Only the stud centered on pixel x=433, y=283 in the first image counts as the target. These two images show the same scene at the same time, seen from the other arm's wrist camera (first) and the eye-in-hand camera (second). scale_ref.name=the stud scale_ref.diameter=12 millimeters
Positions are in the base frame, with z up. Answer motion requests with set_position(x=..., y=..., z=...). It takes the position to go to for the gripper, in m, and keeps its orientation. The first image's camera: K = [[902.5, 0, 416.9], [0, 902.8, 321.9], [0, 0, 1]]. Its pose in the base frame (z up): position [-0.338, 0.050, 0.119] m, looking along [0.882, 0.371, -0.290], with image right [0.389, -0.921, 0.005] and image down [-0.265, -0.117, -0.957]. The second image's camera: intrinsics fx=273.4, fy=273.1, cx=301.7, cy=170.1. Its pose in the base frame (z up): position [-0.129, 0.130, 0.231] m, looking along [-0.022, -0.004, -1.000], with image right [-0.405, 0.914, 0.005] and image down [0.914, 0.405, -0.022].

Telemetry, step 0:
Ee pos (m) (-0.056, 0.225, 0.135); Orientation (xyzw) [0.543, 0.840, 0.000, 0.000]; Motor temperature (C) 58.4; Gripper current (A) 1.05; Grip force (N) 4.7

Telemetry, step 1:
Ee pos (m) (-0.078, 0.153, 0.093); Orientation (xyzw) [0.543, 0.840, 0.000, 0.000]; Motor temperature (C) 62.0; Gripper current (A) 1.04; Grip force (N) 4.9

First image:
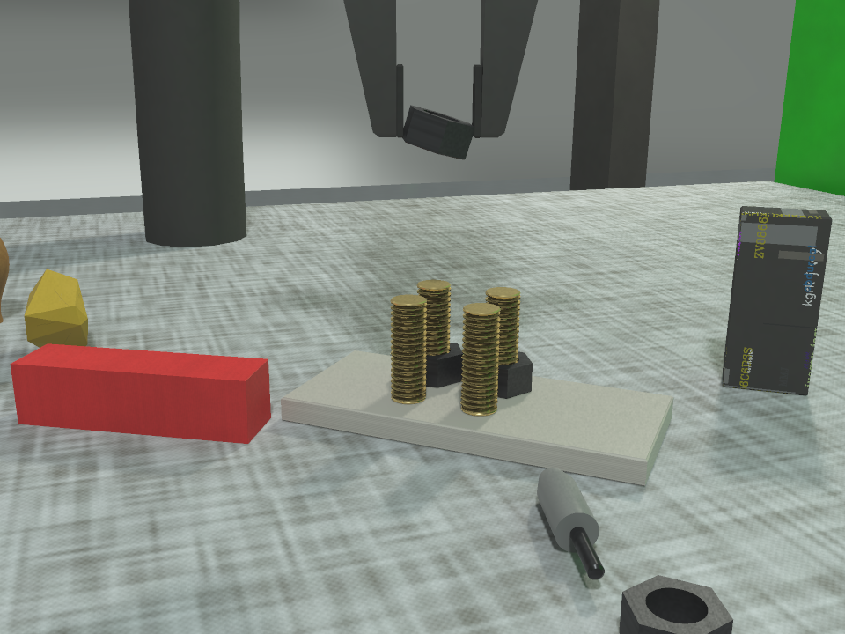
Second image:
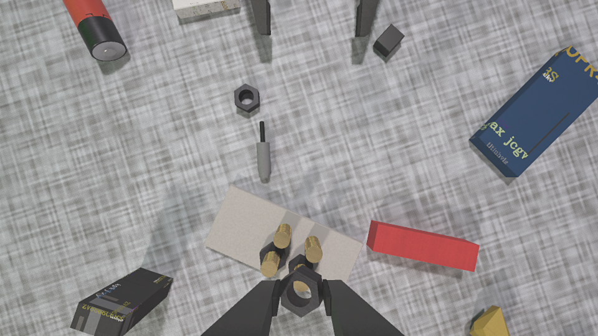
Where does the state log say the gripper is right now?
(-0.078, 0.153, 0.093)
